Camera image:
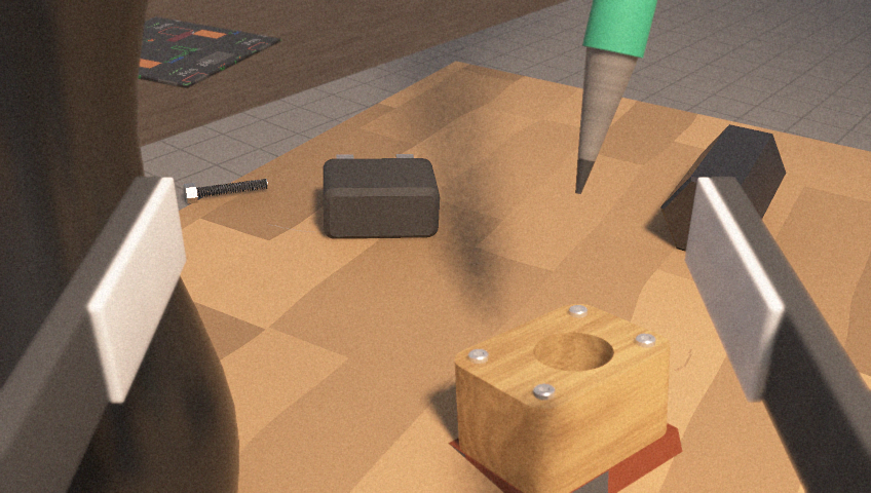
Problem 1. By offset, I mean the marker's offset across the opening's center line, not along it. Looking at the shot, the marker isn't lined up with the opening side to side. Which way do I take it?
Left
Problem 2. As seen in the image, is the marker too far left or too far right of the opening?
Too far right
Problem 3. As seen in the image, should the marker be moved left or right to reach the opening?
Left
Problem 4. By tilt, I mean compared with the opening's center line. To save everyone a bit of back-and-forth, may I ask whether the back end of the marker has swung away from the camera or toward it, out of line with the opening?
Away
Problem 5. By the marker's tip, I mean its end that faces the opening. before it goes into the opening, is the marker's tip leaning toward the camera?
yes
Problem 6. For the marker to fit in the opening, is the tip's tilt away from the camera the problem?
No
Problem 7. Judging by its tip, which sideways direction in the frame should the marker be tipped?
Right
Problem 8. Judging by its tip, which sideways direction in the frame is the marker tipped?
Left
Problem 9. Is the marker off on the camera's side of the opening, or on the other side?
the other side
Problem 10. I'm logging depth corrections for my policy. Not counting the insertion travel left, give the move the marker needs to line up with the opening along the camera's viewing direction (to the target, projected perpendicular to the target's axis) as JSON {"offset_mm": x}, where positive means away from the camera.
{"offset_mm": -3.4}
